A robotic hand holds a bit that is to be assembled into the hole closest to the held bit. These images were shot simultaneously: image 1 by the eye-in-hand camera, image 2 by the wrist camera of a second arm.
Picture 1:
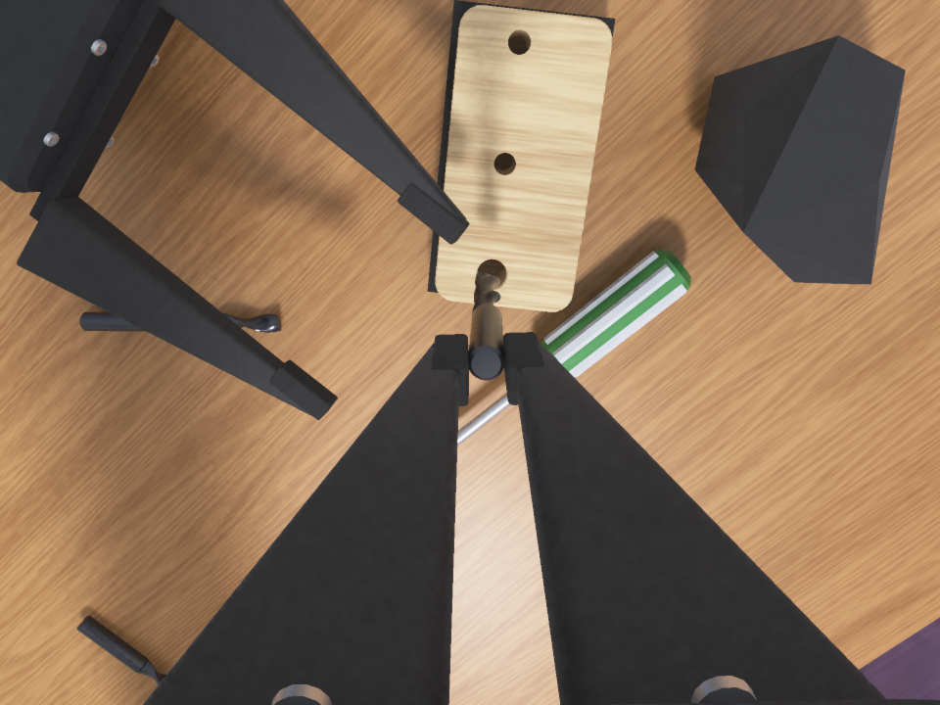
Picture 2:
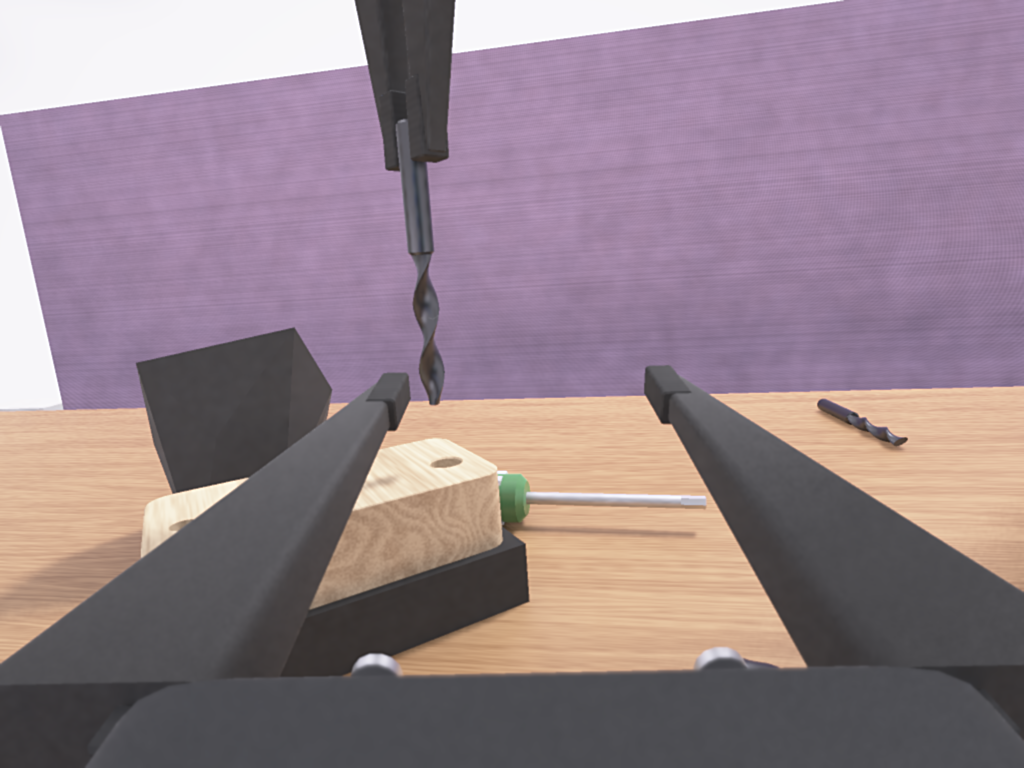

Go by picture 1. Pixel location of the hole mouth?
(491, 274)
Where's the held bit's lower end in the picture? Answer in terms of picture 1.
(487, 279)
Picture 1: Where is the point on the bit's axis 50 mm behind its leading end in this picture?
(486, 319)
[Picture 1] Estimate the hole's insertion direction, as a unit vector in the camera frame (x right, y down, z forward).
[0.02, -0.32, 0.95]
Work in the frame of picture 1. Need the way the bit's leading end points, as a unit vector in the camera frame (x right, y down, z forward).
[0.03, -0.32, 0.95]
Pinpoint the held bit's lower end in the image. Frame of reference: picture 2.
(434, 402)
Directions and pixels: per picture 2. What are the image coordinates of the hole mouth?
(445, 462)
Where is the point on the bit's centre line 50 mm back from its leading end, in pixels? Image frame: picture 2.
(420, 249)
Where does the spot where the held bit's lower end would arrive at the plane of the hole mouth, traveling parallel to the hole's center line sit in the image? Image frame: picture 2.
(440, 465)
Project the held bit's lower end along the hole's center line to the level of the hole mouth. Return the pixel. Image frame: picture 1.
(487, 266)
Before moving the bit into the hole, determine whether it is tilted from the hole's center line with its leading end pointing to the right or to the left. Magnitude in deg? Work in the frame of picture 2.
0°
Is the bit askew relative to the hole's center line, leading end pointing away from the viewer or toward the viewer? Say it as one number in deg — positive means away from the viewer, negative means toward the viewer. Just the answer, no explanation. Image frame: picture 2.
1
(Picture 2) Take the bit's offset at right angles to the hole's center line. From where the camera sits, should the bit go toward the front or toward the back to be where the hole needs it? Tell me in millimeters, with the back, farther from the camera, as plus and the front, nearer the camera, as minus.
+3.0 mm
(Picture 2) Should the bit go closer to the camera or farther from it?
Farther
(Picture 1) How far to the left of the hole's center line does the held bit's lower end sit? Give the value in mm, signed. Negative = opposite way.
1.8
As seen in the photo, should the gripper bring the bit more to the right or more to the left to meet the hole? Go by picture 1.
It should bring it more to the right.
